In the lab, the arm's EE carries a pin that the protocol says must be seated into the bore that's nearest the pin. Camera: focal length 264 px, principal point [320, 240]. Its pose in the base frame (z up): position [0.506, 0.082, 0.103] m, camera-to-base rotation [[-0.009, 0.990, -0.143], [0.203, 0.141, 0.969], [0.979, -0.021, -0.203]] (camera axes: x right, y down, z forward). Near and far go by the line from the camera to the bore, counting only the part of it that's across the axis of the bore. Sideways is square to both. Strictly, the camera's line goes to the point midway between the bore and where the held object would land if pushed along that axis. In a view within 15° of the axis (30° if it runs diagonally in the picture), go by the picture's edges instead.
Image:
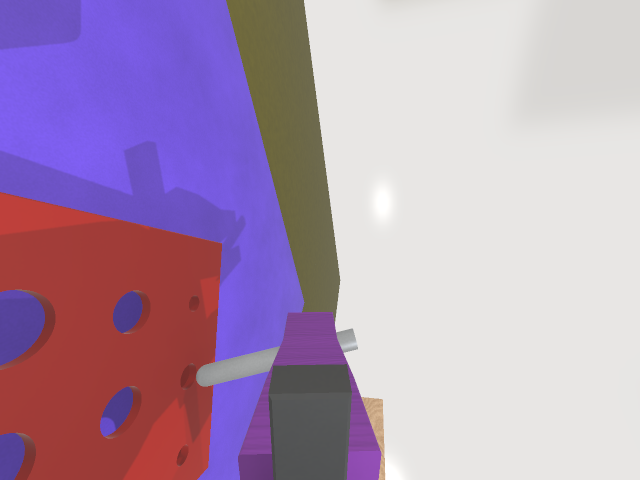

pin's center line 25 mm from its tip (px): [254, 363]
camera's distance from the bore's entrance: 13.9 cm
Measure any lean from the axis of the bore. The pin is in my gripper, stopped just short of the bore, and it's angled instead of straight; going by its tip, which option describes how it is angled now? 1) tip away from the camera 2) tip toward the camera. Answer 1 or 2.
2
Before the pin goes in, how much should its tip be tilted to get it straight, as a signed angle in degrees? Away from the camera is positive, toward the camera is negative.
+3.2°
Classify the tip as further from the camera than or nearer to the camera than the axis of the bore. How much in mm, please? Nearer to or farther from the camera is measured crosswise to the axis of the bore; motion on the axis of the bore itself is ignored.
1.0 mm further
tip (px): [197, 377]
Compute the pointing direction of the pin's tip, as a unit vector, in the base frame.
[0.25, -0.16, -0.96]
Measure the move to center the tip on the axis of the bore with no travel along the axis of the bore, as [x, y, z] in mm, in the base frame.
[-0.5, -0.9, 0.0]
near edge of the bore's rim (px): [181, 375]
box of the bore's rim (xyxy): [180, 363, 196, 389]
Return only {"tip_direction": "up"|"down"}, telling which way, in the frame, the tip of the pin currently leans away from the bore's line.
{"tip_direction": "down"}
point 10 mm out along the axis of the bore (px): [209, 378]
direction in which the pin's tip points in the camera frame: [-0.97, 0.24, 0.01]
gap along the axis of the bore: 3.6 mm
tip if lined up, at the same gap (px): [196, 377]
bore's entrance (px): [188, 376]
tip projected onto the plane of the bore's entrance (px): [190, 376]
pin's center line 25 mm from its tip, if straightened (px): [251, 382]
